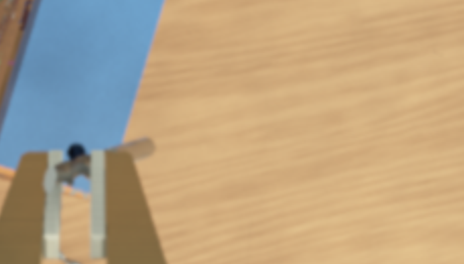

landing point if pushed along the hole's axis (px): [104, 147]
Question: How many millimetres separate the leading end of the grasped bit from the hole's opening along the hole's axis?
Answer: Can't tell exactly when looking along the axis: probably 29 to 56 mm. A look from the side would settle it.
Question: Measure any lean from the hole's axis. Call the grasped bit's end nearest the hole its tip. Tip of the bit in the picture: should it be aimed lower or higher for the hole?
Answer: lower
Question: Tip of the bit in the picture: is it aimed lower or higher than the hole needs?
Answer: higher
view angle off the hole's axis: 11°
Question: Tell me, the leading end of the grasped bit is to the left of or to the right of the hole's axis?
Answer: right
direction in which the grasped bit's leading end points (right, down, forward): [0.30, -0.05, 0.95]
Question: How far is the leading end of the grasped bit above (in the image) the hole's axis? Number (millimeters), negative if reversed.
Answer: 1
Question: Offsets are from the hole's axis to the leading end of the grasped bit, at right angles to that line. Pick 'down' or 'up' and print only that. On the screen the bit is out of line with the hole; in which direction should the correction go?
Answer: down
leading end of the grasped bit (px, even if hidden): [146, 147]
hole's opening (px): [76, 152]
